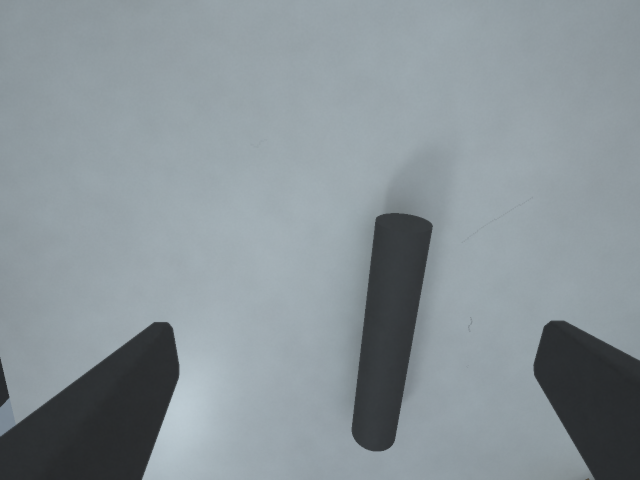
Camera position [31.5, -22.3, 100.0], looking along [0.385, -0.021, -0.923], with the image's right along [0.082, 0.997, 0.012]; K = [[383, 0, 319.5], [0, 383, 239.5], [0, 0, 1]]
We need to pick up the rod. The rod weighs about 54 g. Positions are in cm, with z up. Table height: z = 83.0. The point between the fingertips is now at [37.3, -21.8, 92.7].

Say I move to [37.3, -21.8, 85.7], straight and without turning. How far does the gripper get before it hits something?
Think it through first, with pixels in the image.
Path of the gripper's tip: [358, 347] to [340, 234]
Height above the table: 9.7 cm to 2.7 cm
Nothing is in the way.
Answer: All the way

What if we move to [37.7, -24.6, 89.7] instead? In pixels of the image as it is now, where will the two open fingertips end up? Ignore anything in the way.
[124, 304] and [396, 304]

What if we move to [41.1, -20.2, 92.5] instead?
[270, 453] and [575, 451]

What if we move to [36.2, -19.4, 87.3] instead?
[290, 218] and [529, 218]

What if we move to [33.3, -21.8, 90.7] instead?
[167, 157] and [515, 157]

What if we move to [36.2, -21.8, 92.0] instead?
[177, 293] and [530, 292]

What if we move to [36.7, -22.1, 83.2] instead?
[238, 203] and [422, 203]
